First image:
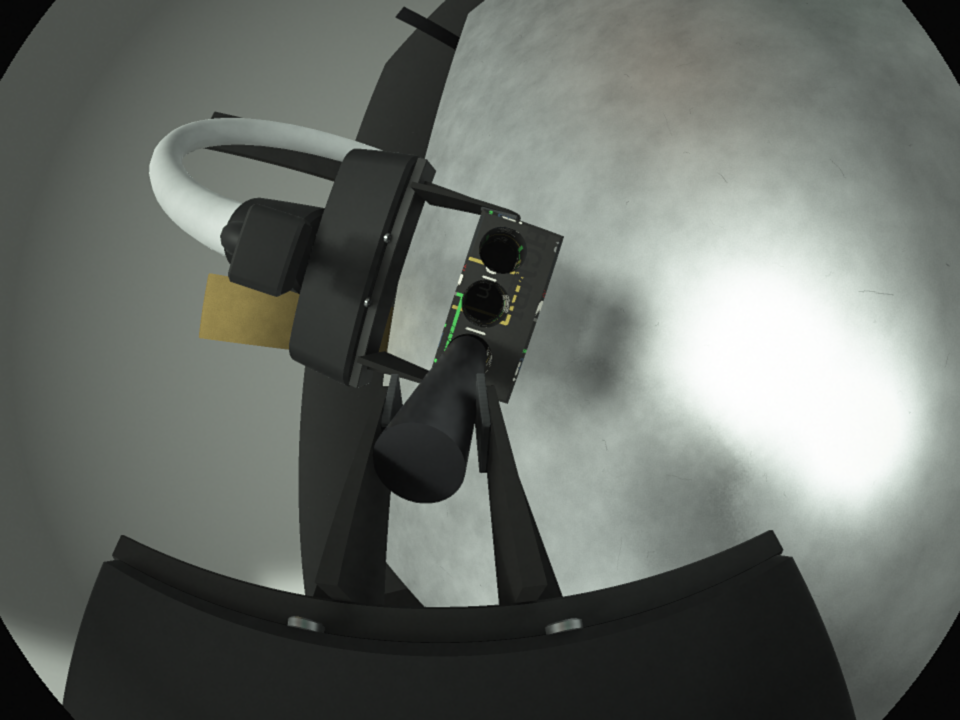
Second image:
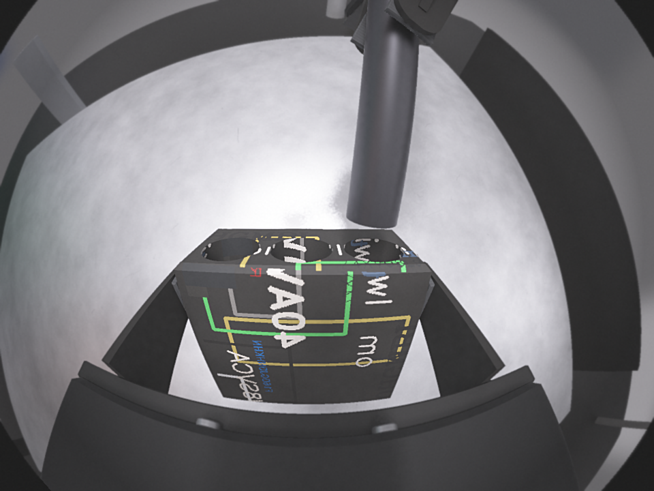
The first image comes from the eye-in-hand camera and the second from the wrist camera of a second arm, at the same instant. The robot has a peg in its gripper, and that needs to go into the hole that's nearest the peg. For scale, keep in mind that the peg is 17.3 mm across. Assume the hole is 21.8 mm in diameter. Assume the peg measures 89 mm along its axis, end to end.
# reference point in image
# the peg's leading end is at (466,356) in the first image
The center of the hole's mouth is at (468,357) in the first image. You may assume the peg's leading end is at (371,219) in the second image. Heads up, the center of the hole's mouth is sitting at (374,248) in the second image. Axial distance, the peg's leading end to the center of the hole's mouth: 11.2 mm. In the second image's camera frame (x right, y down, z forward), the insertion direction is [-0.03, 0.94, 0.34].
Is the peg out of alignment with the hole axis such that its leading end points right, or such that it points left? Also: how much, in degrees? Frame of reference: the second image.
Left, 4°
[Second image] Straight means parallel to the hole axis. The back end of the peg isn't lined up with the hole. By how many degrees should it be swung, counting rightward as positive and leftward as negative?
-4°
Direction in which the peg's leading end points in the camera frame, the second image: [-0.09, 0.92, 0.39]
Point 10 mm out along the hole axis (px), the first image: (467,361)
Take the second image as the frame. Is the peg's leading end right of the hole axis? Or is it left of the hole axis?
Left
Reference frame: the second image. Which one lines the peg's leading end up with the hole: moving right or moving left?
Right
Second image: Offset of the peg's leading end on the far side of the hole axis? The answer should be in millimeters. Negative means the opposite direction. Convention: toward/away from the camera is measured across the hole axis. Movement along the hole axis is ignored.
-1.8
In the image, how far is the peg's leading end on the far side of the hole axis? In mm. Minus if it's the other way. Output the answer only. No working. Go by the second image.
-1.8
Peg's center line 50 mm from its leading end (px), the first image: (448,395)
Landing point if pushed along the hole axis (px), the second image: (368,250)
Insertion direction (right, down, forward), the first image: [-0.01, -0.16, 0.99]
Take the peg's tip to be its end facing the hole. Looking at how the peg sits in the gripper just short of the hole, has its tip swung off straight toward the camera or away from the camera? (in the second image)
Its tip has swung 2° away from the camera.
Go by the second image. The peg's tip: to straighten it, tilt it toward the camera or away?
Toward, by 2°.
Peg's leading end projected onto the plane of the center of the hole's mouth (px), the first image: (467,351)
